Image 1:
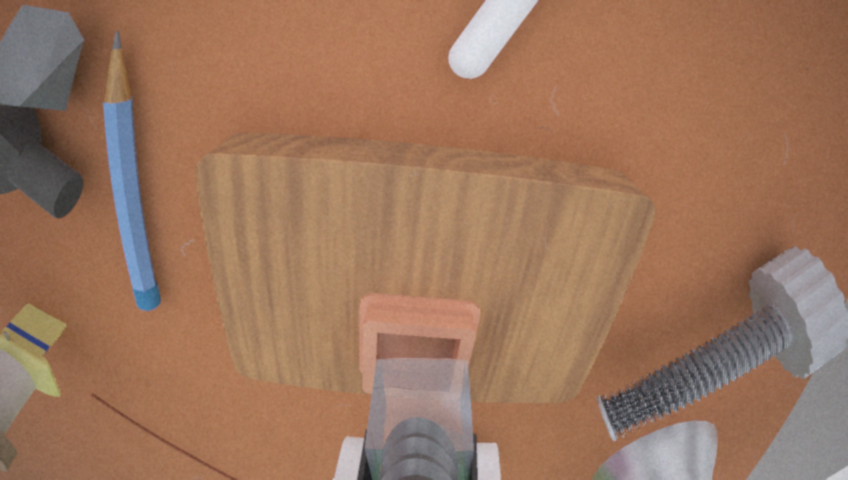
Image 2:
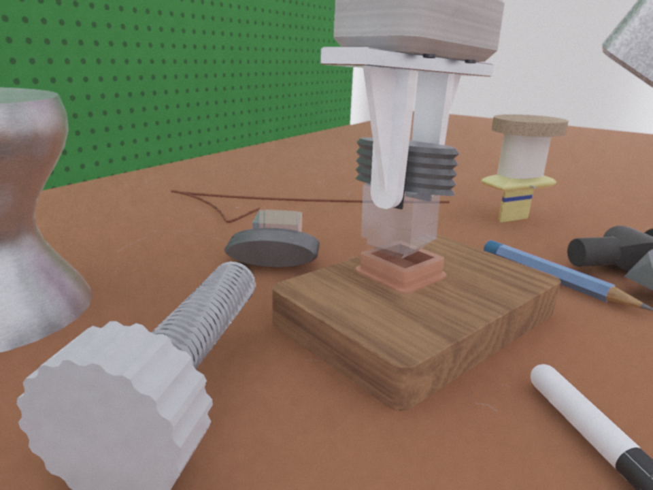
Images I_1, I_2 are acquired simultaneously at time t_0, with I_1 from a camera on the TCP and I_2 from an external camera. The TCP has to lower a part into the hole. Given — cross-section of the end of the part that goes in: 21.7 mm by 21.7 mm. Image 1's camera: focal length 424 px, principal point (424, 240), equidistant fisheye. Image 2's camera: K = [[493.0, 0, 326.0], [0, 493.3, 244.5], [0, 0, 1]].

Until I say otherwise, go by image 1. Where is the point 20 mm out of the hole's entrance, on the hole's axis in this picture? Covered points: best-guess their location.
(413, 421)
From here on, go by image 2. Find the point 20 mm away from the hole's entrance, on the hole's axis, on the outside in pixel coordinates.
(406, 216)
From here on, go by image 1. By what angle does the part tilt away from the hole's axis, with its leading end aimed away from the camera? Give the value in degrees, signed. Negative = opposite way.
-3
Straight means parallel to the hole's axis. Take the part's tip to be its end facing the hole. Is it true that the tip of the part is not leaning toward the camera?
No
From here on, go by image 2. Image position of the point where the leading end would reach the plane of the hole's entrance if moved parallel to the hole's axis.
(397, 255)
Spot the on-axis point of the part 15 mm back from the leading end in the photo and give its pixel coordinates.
(399, 222)
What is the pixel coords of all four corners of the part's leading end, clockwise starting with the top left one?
(379, 252), (394, 246), (416, 252), (401, 258)
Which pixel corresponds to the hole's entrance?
(402, 255)
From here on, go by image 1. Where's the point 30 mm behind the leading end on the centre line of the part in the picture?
(420, 467)
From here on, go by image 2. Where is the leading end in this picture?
(397, 252)
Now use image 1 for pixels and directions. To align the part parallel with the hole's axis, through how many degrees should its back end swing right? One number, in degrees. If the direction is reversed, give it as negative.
1
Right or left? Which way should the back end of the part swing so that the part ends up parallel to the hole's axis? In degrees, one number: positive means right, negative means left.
1
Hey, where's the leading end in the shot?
(423, 372)
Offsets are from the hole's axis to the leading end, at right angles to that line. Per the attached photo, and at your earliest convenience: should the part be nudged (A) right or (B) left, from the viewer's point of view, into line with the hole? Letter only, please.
B
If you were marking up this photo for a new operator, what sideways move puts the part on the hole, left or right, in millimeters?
Left, 2.3 mm
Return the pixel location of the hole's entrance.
(415, 364)
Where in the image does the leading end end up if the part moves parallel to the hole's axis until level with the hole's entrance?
(423, 368)
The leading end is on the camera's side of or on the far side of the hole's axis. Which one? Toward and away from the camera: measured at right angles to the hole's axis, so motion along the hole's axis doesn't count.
far side
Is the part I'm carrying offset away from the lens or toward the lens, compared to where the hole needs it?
It's offset away from the lens.
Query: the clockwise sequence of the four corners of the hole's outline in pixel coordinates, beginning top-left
(377, 332), (461, 339), (449, 391), (375, 386)
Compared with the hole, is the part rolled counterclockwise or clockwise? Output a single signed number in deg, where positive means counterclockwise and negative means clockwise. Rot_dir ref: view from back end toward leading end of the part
6
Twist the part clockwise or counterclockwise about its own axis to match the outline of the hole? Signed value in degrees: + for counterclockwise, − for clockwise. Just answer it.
-6
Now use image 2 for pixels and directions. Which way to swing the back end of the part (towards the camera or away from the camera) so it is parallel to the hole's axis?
towards
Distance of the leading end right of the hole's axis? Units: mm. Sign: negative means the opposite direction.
-2.5
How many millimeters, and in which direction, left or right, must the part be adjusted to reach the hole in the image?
2.5 mm, right
